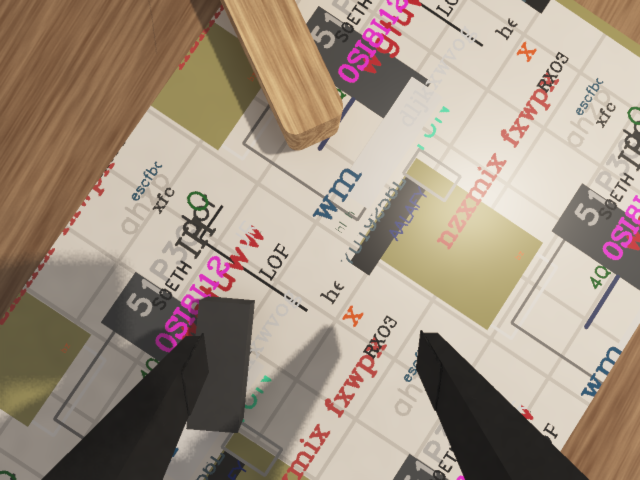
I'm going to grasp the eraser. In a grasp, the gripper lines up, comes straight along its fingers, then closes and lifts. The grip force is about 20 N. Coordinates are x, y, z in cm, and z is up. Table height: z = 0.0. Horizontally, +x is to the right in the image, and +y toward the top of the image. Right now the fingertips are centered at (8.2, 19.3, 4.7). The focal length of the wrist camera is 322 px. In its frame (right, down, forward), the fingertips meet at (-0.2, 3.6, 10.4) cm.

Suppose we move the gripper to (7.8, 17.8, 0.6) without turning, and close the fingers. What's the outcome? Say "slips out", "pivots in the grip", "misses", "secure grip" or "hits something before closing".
hits something before closing

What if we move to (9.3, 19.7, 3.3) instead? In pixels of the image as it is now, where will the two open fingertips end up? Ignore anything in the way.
(248, 329) and (432, 326)

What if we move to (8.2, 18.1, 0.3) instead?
(238, 347) and (386, 345)

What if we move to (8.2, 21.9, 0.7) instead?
(236, 264) and (388, 262)

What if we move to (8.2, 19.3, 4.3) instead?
(210, 348) and (413, 345)
